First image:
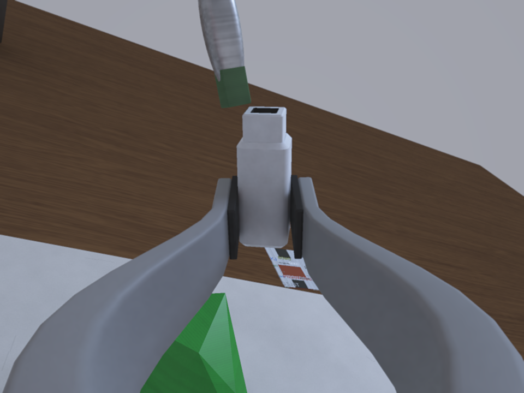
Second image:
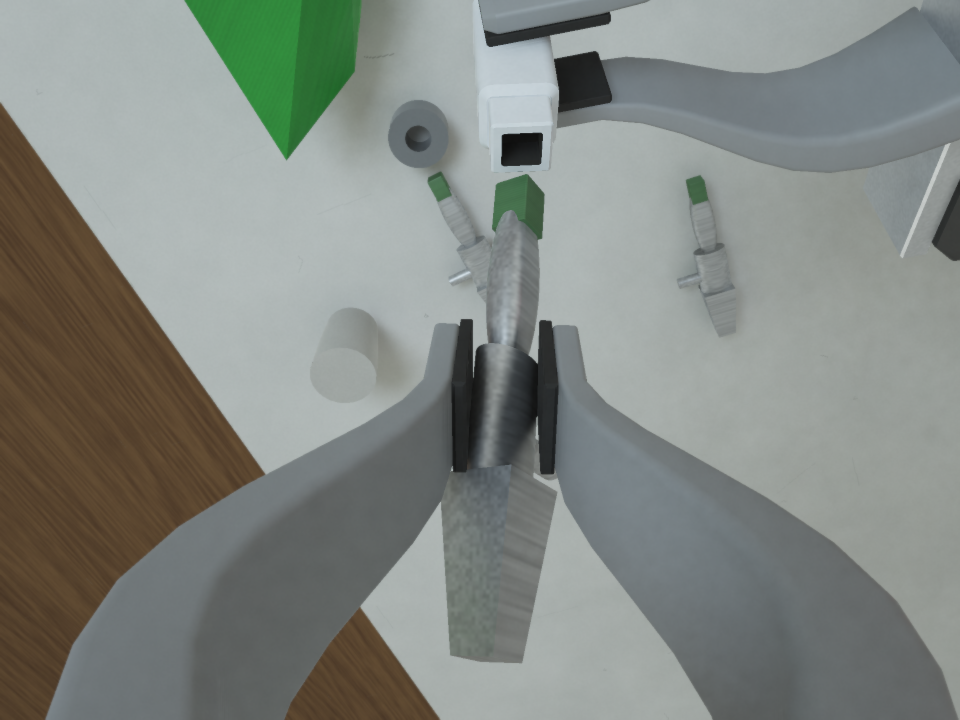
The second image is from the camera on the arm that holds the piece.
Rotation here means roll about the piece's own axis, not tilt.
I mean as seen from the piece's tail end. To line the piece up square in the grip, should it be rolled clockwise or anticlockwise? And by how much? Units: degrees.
clockwise, 31 degrees
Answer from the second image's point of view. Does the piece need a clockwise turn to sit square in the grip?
yes
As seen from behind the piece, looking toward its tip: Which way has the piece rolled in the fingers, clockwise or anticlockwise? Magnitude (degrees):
anticlockwise, 31 degrees
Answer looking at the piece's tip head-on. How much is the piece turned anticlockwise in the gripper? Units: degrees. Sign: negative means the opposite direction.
-31
